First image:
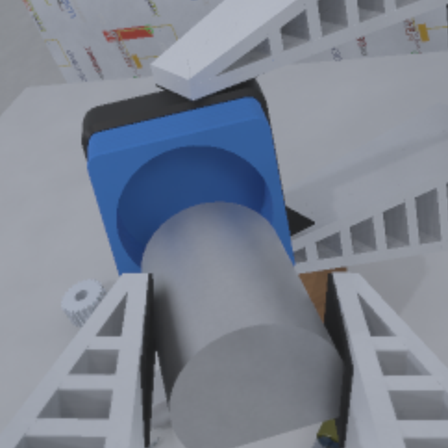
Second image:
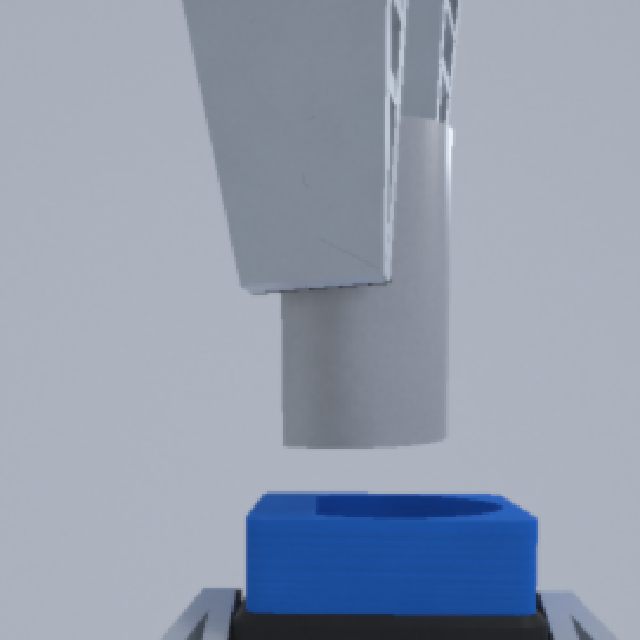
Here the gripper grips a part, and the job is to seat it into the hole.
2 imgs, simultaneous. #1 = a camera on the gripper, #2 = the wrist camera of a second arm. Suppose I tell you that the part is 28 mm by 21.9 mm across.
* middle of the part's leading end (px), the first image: [212, 266]
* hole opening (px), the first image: [195, 218]
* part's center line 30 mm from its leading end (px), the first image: [246, 361]
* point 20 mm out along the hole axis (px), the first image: [205, 271]
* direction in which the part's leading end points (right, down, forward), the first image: [-0.14, -0.45, 0.88]
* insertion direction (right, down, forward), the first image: [-0.07, -0.45, 0.89]
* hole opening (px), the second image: [386, 504]
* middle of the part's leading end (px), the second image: [344, 436]
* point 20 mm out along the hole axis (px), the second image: [388, 359]
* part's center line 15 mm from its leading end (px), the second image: [344, 324]
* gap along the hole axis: 9.5 mm
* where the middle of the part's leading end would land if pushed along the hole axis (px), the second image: [343, 505]
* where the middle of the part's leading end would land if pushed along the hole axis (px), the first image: [207, 241]

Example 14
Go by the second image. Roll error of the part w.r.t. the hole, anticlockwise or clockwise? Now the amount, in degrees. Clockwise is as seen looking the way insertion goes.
anticlockwise, 1 degree

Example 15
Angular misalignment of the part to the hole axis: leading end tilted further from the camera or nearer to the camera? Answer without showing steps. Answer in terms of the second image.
further

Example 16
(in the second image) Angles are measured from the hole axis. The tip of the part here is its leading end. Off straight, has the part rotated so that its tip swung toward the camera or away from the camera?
Away from the camera

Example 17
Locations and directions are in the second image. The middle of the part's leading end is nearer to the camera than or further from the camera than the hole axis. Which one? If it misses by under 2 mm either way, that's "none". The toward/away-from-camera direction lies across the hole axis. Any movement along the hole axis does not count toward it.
none

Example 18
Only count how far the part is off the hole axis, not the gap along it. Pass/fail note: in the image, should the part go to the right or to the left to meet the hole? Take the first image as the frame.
To the left

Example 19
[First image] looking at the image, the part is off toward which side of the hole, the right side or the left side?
the right side
